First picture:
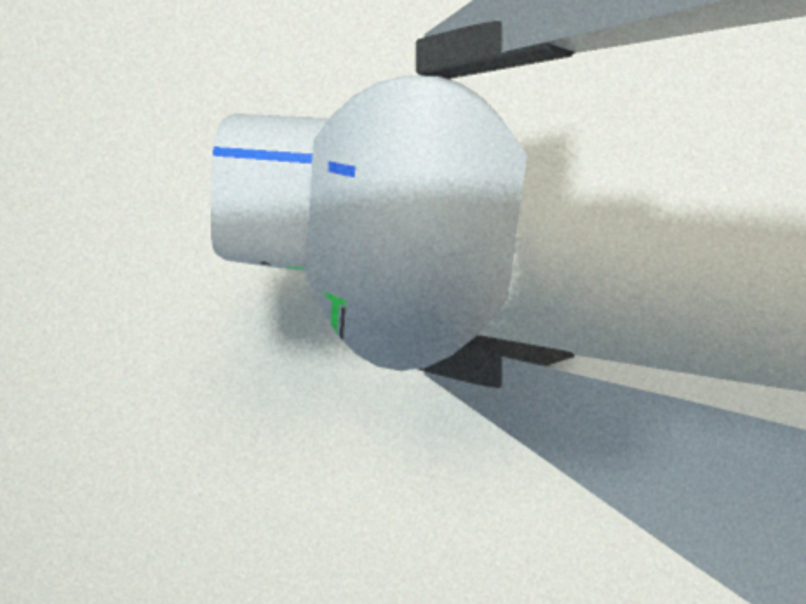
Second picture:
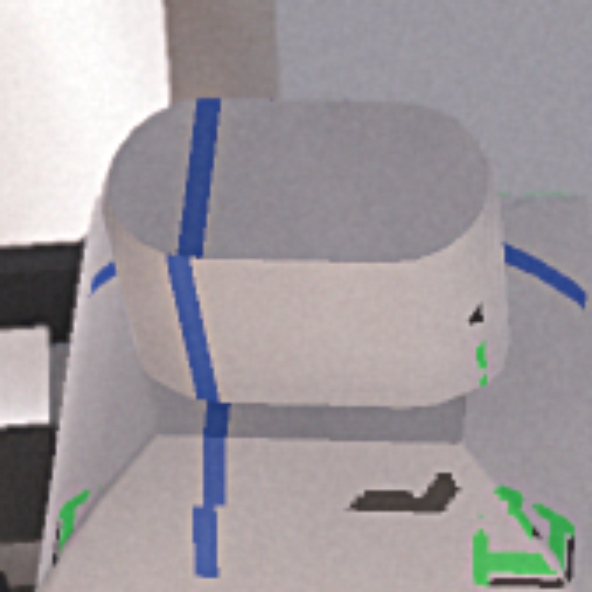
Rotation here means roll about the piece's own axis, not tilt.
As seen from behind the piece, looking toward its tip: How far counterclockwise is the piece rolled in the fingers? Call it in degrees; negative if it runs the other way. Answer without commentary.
11

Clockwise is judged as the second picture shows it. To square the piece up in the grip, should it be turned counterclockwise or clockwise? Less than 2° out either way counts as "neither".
counterclockwise
